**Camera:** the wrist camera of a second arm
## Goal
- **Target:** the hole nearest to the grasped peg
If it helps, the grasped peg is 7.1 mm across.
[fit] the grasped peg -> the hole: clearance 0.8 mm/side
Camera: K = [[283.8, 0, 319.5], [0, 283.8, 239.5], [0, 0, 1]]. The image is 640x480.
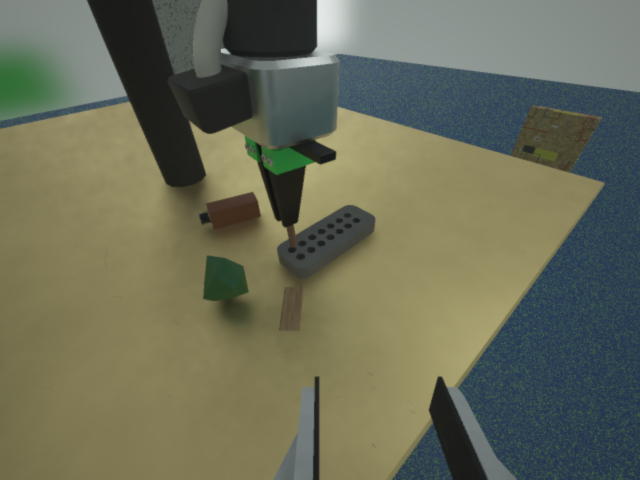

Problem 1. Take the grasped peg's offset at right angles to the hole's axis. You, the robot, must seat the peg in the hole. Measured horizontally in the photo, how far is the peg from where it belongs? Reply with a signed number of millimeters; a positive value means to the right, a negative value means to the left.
+2.5 mm

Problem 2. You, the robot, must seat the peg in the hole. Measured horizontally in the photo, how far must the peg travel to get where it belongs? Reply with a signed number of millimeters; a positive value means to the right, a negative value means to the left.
-2.5 mm

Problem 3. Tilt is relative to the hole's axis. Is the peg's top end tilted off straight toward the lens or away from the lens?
Away from the lens, 6 degrees.
